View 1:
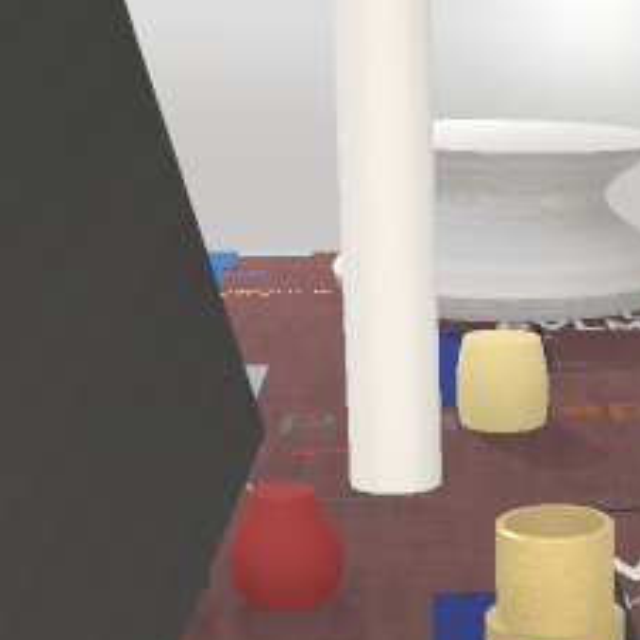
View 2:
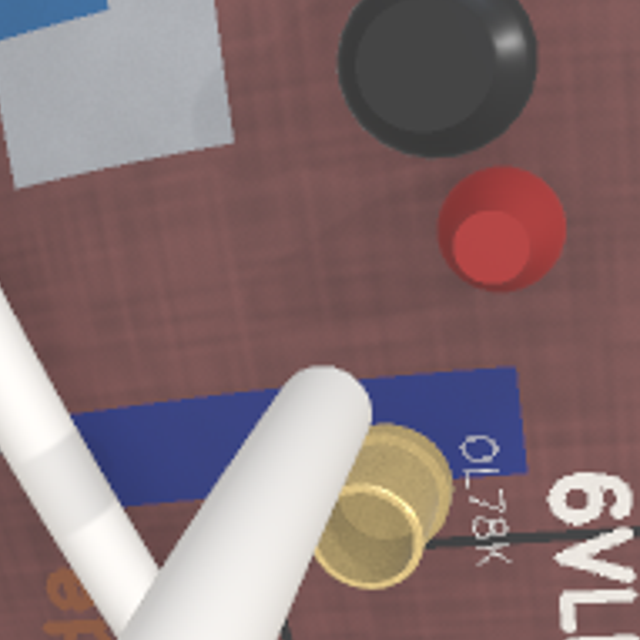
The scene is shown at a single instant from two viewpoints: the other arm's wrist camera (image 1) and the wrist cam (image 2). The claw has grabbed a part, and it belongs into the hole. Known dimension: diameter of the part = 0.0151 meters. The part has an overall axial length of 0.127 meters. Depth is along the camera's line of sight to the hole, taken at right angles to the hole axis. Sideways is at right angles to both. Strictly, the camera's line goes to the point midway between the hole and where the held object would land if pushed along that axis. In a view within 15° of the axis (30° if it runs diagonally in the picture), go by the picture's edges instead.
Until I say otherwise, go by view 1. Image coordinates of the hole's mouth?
[554, 521]

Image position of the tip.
[396, 482]

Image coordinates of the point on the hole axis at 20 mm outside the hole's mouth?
[553, 408]

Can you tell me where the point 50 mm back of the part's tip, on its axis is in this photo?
[387, 179]

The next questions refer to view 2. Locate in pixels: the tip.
[324, 411]

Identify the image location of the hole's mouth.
[364, 539]

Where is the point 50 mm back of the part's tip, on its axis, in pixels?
[233, 575]

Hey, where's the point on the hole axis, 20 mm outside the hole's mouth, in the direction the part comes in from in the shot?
[337, 600]

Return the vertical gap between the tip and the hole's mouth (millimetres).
7.7 mm

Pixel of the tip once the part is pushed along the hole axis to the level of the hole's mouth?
[336, 394]

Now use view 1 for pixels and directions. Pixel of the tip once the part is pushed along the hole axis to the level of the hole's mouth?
[398, 526]

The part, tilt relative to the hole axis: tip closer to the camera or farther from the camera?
Closer

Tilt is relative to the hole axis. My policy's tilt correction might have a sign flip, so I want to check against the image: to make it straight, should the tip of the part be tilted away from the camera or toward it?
The tip should be tilted away from the camera.

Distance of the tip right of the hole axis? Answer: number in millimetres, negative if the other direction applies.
-26.6

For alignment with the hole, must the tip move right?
Yes
